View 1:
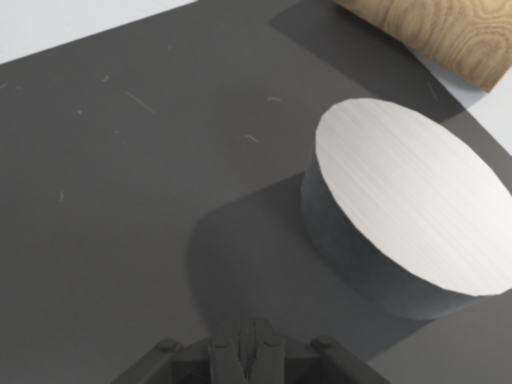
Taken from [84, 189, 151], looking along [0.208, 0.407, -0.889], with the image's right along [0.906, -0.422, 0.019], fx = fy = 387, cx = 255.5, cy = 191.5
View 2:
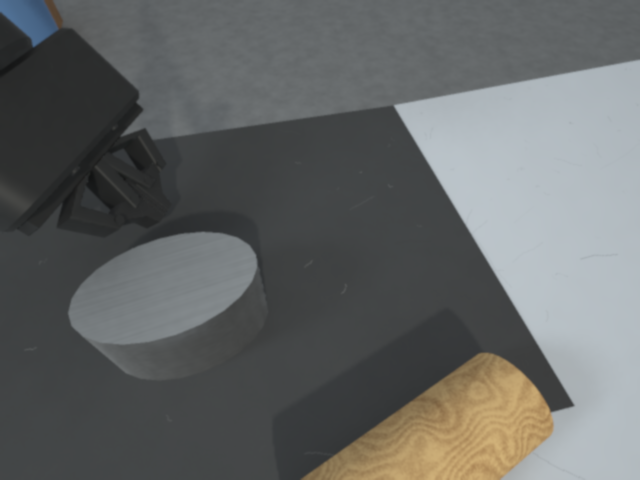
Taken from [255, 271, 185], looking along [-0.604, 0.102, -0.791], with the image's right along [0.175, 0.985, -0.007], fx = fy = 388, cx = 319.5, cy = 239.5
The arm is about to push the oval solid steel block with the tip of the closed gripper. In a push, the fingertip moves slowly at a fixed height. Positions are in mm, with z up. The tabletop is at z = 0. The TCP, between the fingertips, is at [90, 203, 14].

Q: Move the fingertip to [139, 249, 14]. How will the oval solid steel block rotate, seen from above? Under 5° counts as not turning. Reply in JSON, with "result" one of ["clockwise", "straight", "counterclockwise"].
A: {"result": "clockwise"}

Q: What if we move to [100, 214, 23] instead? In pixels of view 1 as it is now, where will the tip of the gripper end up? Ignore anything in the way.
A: [261, 289]

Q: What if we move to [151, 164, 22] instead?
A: [481, 372]

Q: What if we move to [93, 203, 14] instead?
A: [255, 335]

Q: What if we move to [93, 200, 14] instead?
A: [259, 346]

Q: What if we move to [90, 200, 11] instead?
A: [251, 350]
